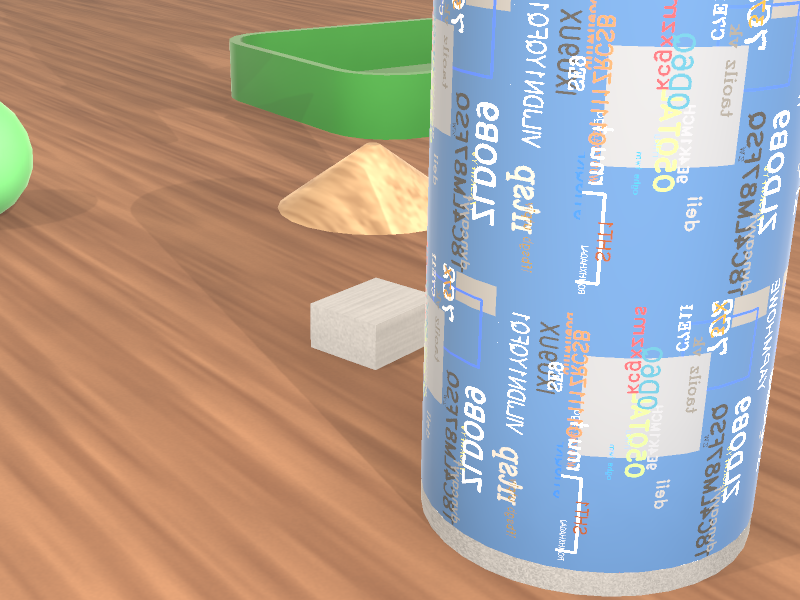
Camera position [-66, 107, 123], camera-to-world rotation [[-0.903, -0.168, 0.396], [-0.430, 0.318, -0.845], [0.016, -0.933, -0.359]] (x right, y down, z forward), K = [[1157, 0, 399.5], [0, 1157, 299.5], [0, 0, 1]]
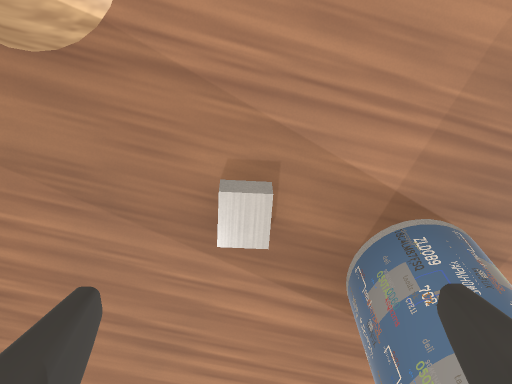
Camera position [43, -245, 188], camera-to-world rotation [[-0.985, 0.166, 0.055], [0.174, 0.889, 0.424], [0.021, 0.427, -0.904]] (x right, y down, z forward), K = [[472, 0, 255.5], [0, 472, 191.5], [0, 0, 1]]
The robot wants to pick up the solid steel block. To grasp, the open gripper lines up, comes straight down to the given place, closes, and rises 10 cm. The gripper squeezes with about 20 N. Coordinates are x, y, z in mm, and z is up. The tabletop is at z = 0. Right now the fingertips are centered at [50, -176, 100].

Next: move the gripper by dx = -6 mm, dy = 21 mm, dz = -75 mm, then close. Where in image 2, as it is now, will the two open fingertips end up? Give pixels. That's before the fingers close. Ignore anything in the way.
[185, 219] and [383, 218]

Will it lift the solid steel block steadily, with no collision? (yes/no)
no
